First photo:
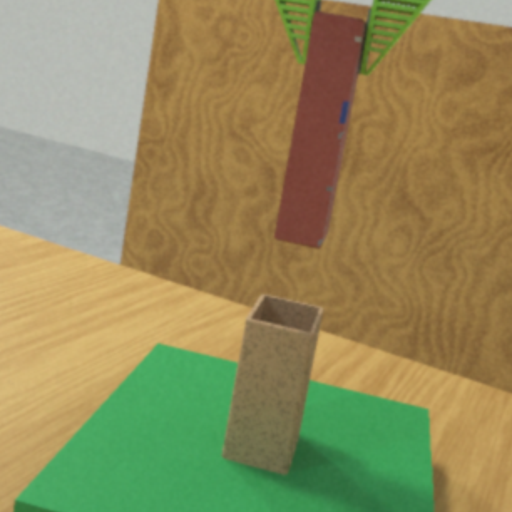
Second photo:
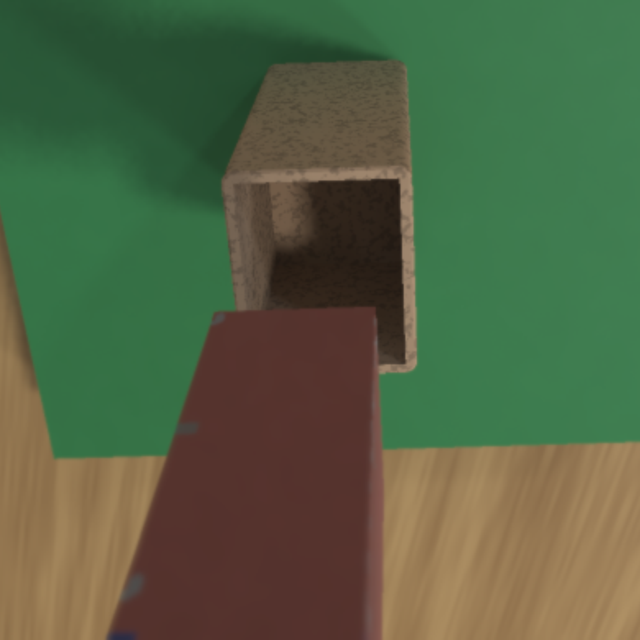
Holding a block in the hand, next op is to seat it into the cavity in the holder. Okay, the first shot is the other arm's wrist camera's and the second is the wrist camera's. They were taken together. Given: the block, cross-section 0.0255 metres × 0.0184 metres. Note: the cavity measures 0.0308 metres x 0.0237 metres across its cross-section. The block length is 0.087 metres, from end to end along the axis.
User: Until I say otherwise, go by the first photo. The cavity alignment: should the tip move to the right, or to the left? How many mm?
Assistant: 0.4 mm left

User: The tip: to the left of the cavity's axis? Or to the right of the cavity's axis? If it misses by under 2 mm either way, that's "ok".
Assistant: ok
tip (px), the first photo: (301, 237)
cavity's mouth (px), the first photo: (286, 313)
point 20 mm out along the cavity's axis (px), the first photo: (295, 265)
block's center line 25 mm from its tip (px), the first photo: (312, 176)
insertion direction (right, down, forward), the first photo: [-0.17, 0.97, 0.17]
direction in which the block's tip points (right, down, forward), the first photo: [-0.17, 0.97, 0.17]
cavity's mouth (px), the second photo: (323, 277)
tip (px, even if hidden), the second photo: (303, 398)
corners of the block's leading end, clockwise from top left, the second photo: (225, 314), (367, 310), (375, 475), (244, 479)
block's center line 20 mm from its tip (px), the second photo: (288, 507)
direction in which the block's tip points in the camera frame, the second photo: [-0.01, -0.42, 0.91]
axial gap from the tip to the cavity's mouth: 31.9 mm
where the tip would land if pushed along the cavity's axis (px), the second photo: (320, 278)
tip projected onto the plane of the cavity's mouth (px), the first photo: (287, 313)

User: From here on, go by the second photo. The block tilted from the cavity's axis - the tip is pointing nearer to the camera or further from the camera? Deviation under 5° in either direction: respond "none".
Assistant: none
